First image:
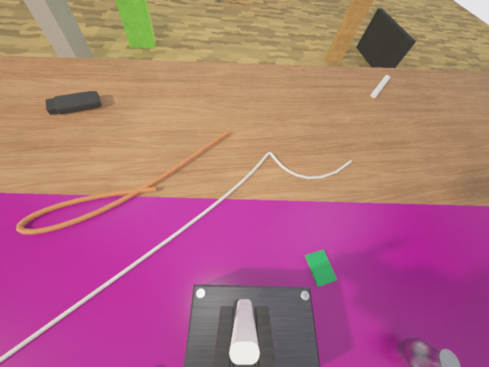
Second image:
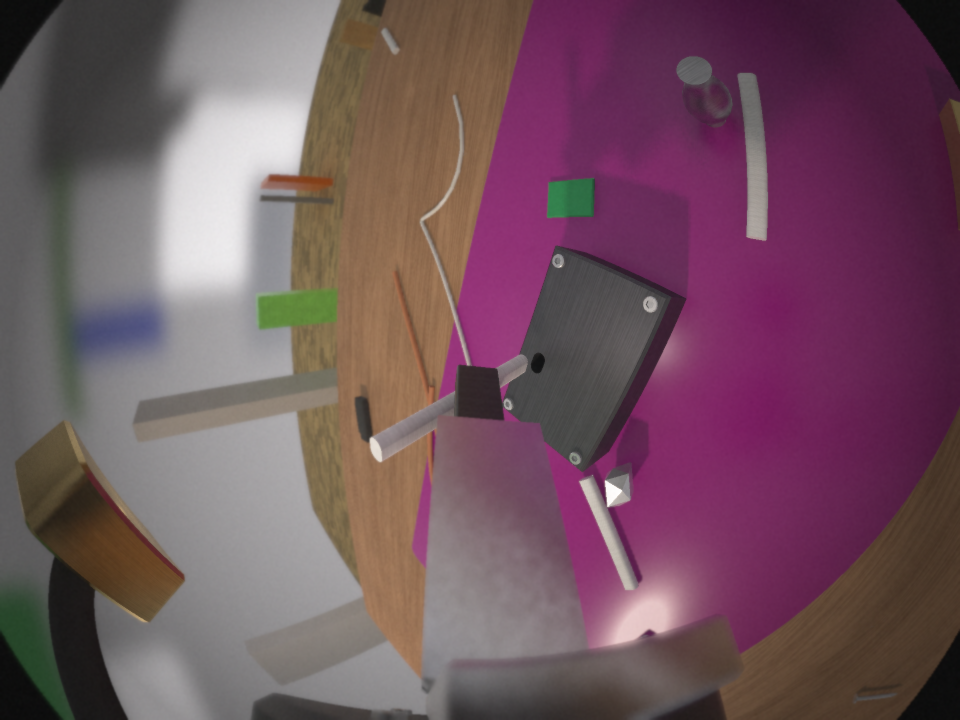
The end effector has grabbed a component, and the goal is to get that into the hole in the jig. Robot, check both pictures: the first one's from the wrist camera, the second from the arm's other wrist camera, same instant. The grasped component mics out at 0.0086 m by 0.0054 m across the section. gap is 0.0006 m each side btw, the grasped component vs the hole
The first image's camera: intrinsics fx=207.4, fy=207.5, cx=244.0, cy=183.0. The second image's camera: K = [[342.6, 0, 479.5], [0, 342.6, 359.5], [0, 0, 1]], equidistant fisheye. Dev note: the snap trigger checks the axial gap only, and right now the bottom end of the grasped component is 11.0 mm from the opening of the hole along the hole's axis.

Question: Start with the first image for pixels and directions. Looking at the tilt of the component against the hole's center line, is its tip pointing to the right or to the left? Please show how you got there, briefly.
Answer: Tip at [244, 304]
50 mm back along its center line: [244, 328]
If it were straight, that would be at [260, 304]
The difference has a component of 16.2 px to the left
At about 2.43 px/mm, that's 16.2 / 2.43 = 6.7 mm
Its back end leans asin(6.7 / 50) = 8° that way, so its tip points to the right
So: Right
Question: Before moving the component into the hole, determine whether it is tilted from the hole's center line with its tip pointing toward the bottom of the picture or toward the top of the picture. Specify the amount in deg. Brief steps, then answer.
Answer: Tip at [244, 304]
50 mm back along its center line: [244, 328]
If it were straight, that would be at [260, 304]
The difference has a component of 23.5 px toward the bottom of the picture
At about 2.93 px/mm, that's 23.5 / 2.93 = 8.0 mm
Its back end leans asin(8.0 / 50) = 9° that way, so its tip points toward the top of the picture
So: 9° up
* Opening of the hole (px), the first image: [240, 305]
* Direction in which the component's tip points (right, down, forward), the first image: [0.00, 0.35, 0.94]
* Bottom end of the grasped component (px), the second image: [521, 363]
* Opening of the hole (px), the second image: [537, 363]
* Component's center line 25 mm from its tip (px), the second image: [484, 386]
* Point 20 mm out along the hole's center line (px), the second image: [507, 370]
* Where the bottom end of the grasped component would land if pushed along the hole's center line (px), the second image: [537, 360]
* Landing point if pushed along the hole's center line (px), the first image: [242, 304]
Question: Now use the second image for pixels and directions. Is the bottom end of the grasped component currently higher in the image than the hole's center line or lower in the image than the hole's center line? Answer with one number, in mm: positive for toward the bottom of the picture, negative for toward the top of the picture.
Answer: -1.3
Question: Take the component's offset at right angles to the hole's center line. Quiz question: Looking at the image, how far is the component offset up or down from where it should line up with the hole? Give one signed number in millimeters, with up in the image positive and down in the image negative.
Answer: +1.3 mm
